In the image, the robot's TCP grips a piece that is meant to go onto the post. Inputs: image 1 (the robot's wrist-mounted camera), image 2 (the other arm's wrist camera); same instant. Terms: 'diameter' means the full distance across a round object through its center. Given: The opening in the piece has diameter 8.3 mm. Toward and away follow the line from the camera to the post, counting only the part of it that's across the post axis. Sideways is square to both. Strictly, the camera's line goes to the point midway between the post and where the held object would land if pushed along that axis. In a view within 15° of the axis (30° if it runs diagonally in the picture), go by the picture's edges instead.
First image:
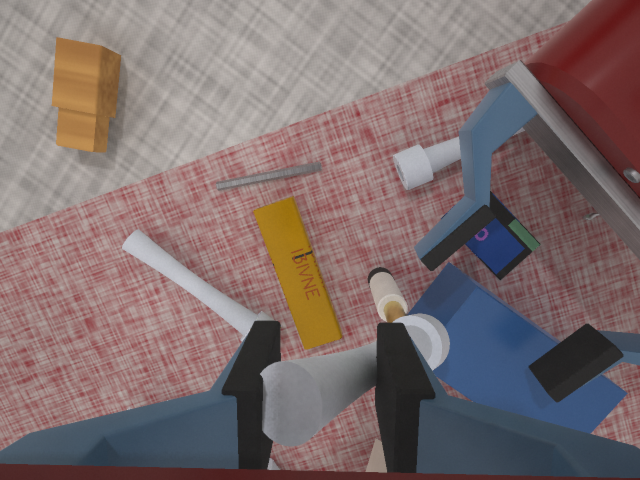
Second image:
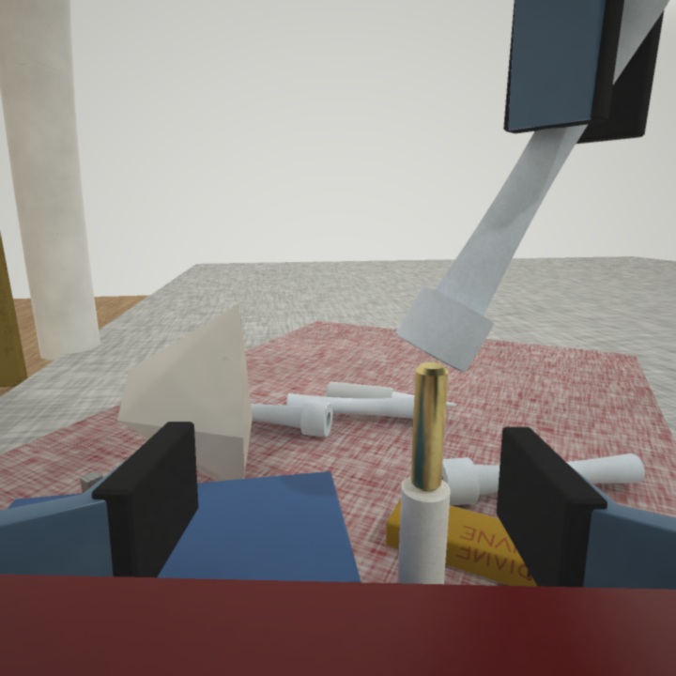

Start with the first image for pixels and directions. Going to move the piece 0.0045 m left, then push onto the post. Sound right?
No. Swing the piece's tail end 15.9° right and 25.4° farther from the camera, pivoting on its leading end. Then make that move, and slide it straight on.
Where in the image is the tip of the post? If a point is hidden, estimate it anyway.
(406,341)
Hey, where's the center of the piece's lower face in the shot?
(421,341)
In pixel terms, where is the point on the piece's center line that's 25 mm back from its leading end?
(399,351)
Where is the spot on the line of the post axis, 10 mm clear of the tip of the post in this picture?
(411,354)
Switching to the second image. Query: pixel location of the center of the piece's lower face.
(429,353)
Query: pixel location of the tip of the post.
(432,365)
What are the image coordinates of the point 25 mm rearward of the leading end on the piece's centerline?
(487,253)
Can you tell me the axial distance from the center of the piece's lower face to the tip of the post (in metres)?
0.0044
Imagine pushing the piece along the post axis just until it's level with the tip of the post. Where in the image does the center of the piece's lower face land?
(428,371)
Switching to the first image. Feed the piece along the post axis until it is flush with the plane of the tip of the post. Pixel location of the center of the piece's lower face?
(418,336)
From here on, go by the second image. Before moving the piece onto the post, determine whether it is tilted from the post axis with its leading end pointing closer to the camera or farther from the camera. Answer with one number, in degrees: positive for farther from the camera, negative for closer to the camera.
-13.7
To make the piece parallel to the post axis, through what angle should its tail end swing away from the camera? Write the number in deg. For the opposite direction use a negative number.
-13.7
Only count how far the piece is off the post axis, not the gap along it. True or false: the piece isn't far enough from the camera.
True
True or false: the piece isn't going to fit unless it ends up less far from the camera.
False
